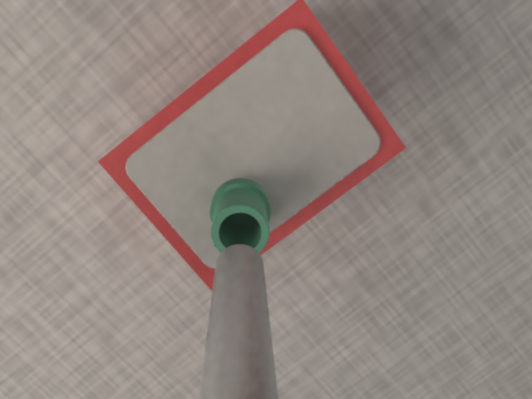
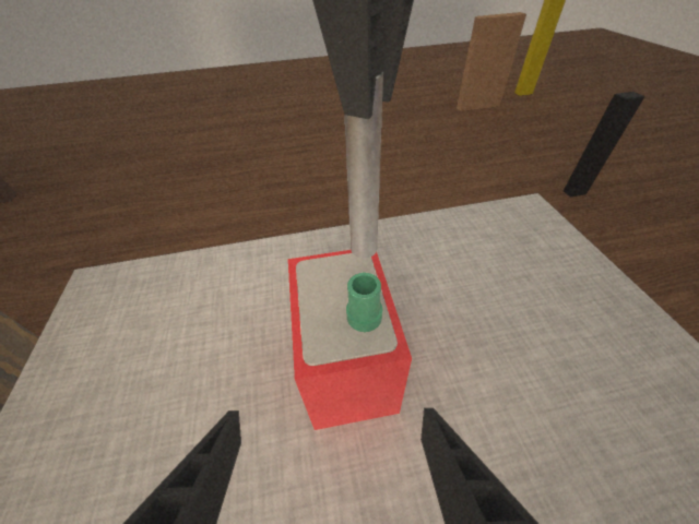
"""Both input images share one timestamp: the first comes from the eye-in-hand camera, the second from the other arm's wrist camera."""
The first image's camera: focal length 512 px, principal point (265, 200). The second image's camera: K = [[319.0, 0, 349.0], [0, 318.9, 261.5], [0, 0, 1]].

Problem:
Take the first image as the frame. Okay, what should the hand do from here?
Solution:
It's lined up and straight, so guide it straight in.
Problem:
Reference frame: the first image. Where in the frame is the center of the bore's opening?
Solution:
(240, 233)
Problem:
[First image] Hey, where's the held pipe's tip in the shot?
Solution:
(239, 266)
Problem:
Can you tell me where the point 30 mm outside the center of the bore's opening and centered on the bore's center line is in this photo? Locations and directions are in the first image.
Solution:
(239, 262)
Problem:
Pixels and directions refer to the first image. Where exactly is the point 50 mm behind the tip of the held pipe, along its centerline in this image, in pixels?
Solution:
(238, 351)
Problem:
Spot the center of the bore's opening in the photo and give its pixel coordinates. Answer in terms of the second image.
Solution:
(364, 284)
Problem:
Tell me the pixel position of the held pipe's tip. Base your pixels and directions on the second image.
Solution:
(363, 248)
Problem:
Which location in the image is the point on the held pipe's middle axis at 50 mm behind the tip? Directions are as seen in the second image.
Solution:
(363, 173)
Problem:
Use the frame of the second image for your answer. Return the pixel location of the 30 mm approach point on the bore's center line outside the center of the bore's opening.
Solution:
(364, 253)
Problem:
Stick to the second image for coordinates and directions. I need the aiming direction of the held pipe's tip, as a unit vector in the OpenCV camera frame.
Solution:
[0.04, 0.68, 0.73]
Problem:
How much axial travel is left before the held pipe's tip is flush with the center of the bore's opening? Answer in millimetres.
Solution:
34 mm
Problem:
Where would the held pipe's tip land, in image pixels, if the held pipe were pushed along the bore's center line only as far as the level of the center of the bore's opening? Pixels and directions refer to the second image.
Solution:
(364, 284)
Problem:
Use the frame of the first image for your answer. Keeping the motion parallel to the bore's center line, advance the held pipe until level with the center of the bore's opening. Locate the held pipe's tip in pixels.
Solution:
(240, 233)
